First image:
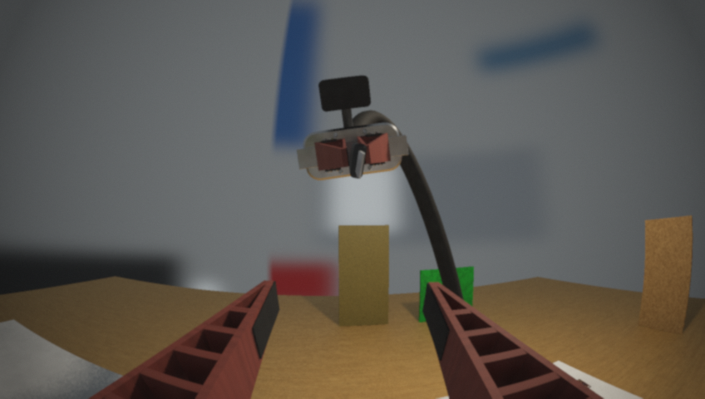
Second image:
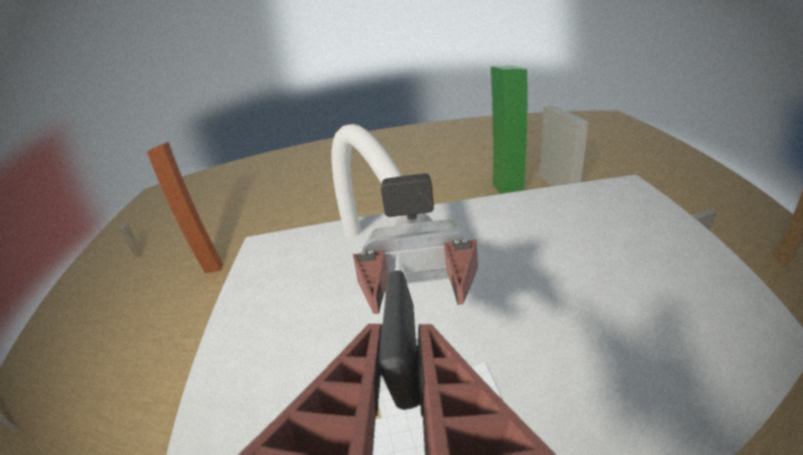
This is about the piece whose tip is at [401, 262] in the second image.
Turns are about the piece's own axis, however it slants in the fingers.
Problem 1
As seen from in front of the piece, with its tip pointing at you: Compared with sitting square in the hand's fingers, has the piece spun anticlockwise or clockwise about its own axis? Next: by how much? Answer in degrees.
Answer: Clockwise, 17°
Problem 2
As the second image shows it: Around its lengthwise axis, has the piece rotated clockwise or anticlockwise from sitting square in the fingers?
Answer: Anticlockwise
